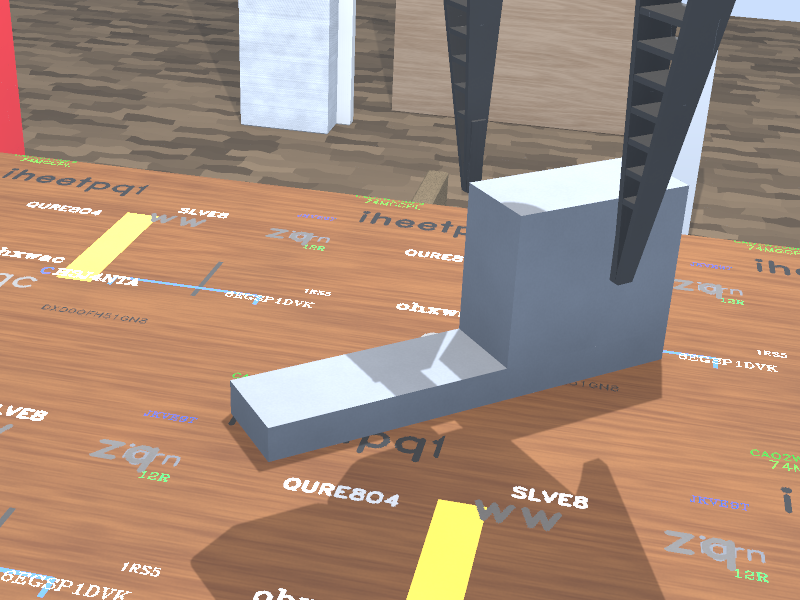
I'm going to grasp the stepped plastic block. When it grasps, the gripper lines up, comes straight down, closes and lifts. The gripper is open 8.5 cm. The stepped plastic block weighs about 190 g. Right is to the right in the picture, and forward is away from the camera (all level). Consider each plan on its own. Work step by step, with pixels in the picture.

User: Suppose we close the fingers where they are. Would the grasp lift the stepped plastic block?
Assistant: Open fingertips: (474, 192) and (616, 278)
Their height above the table: 5.6 cm
Way in: clear.
The fingers overlap it by 1.6 cm from their tips.
Width at the pads: 3.3 cm
Once gripped, the pads press on it head-on.
Weight: about 190 g
Center of mass: (533, 295), 0.1 cm horizontally from the middle of where it's gripped
The pads can hold that.
Answer: Yes

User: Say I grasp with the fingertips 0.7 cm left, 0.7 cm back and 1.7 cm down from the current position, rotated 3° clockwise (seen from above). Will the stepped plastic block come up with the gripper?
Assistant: Open fingertips: (459, 238) and (586, 335)
Their height above the table: 3.9 cm
Way in: clear.
The fingers overlap it by 3.3 cm from their tips.
Width at the pads: 3.3 cm
Once gripped, the pads press on it head-on.
Weight: about 190 g
Center of mass: (533, 295), 1.0 cm horizontally from the middle of where it's gripped
The pads can hold that.
Answer: Yes

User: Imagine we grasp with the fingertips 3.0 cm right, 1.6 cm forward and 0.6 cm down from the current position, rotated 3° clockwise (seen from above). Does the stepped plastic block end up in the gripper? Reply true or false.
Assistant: Open fingertips: (551, 193) and (688, 278)
Their height above the table: 5.0 cm
Way in: clear.
The fingers overlap it by 2.2 cm from their tips.
Width at the pads: 3.3 cm
Once gripped, the pads press on it head-on.
Weight: about 190 g
Center of mass: (533, 295), 3.4 cm horizontally from the middle of where it's gripped
The pads can hold that.
Answer: true

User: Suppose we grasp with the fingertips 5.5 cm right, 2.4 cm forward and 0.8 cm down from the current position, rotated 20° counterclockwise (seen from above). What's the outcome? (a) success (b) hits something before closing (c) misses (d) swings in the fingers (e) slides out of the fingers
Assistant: Open fingertips: (578, 200) and (780, 263)
Their height above the table: 4.9 cm
Way in: clear.
The fingers overlap it by 2.4 cm from their tips.
They meet a corner or a slope.
That's too steep for friction to hold.
Answer: e

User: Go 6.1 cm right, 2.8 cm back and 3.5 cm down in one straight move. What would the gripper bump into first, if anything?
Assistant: Path of the gripper's tip: (540, 232) to (712, 360)
Height above the table: 5.6 cm to 2.2 cm
After 3.7 cm, a finger hits the stepped plastic block at (545, 250).
Answer: The stepped plastic block

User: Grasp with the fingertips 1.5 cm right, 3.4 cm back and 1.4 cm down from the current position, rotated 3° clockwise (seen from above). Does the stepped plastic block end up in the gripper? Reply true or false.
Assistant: Open fingertips: (523, 261) and (670, 368)
Their height above the table: 4.3 cm
Way in: a finger hits the stepped plastic block at (537, 184).
Answer: false
